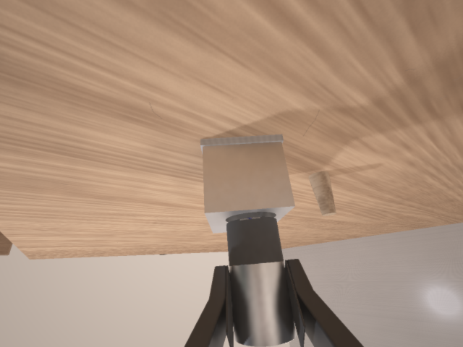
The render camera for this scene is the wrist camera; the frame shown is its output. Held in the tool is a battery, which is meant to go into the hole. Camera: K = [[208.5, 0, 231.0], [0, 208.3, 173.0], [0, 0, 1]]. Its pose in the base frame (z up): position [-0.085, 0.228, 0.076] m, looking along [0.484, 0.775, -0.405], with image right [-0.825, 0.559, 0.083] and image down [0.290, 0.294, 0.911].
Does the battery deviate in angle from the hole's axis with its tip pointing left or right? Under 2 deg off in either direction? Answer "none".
none

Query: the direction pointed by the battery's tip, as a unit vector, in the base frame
[0.00, 0.00, -1.00]

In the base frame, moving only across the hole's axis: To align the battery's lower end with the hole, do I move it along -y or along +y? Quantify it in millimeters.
0.0 mm

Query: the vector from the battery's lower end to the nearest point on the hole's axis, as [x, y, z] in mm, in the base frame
[0.0, 0.0, 0.0]
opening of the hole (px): x=250, y=218
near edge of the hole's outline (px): x=250, y=212
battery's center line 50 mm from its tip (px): x=262, y=312
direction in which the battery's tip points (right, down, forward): [-0.08, -0.91, 0.41]
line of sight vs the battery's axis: 80 deg

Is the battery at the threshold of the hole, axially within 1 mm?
no
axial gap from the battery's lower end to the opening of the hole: 2.6 mm
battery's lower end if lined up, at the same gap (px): x=251, y=222
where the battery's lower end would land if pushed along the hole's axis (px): x=250, y=218
